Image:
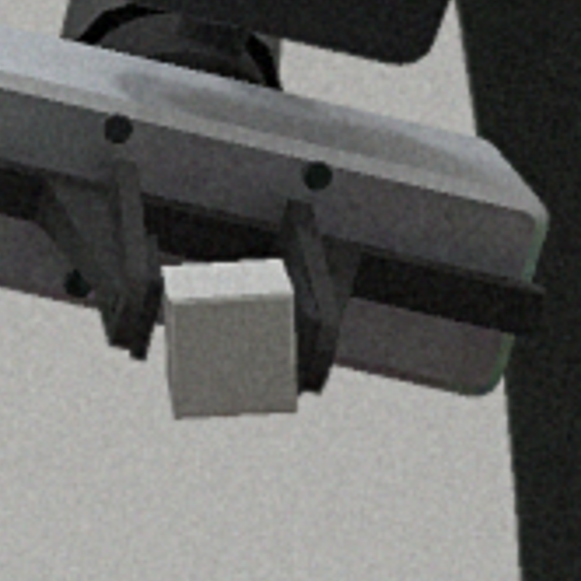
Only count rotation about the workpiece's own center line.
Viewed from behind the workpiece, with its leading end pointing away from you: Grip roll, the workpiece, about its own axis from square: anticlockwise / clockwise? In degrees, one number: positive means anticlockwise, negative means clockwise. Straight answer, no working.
-17
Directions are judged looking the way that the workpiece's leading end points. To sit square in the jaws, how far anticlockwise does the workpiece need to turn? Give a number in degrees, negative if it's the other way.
17
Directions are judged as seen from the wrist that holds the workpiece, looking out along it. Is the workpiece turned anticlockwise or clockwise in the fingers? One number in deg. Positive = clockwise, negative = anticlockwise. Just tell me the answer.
17
